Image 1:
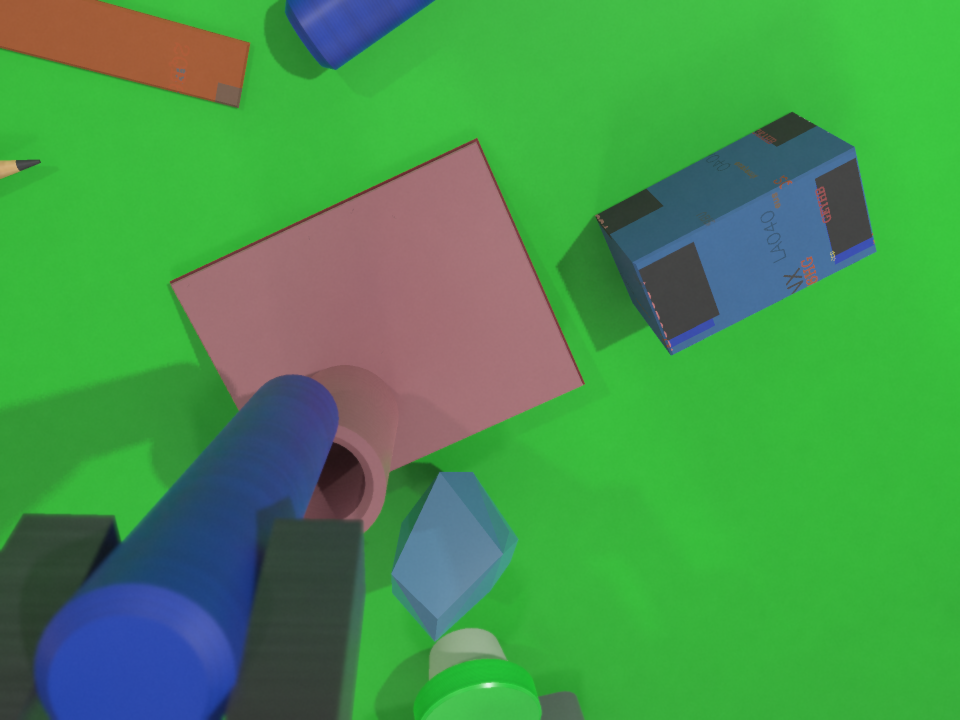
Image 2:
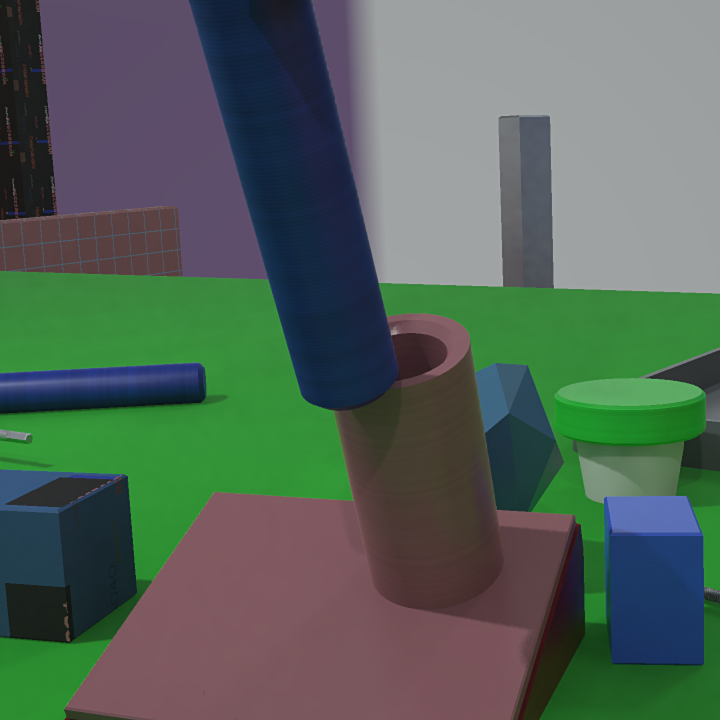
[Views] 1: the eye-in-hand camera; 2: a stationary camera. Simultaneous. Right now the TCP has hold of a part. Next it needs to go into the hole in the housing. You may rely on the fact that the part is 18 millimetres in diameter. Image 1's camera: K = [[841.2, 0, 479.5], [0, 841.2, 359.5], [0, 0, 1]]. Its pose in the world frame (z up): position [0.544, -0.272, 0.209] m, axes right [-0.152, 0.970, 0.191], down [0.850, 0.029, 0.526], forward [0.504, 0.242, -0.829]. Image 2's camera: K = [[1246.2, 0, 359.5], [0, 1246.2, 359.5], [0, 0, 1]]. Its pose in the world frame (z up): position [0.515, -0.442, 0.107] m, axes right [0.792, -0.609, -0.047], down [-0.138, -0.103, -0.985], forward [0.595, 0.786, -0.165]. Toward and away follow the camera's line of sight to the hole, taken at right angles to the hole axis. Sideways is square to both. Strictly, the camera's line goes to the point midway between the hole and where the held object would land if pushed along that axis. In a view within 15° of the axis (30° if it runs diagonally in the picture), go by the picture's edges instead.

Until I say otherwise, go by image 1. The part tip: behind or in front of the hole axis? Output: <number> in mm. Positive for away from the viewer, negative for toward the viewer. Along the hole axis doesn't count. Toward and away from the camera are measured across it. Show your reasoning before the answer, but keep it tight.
Image 1: tip at (295, 415), hole at (318, 486)
Image 2: tip at (351, 388), hole at (395, 349)
Let g be the gap along the axis, d the offset away from image 1's camera, and s the offset to the right in image 1
s ≈ -10.6 mm
In image 1 it looks -11.6 mm out along the axis: 0.38 g + 0.92 d + 0.07 s = -11.6
In image 2 it looks -5.3 mm out along the axis: 0.87 g + 0.13 d + 0.47 s = -5.3
Solving: g = 1.5 mm, d = -12.4 mm
=> -12.4
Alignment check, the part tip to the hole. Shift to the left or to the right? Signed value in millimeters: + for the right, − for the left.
+10.6
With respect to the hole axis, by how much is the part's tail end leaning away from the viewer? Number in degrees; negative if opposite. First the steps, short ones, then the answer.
Tip at (295, 415)
50 mm back along its center line: (242, 501)
If it were straight, that would be at (236, 512)
The difference has a component of 12.4 px toward the viewer
At about 6.43 px/mm, that's 12.4 / 6.43 = 1.9 mm
Its tail end leans asin(1.9 / 50) = 2° that way, so its tip points away from the viewer
=> -2
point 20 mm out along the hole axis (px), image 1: (303, 525)
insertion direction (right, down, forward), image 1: [-0.04, -0.22, 0.97]
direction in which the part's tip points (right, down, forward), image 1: [-0.06, -0.18, 0.98]
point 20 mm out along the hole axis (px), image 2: (377, 254)
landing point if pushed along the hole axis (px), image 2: (353, 395)
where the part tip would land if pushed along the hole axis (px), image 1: (296, 413)
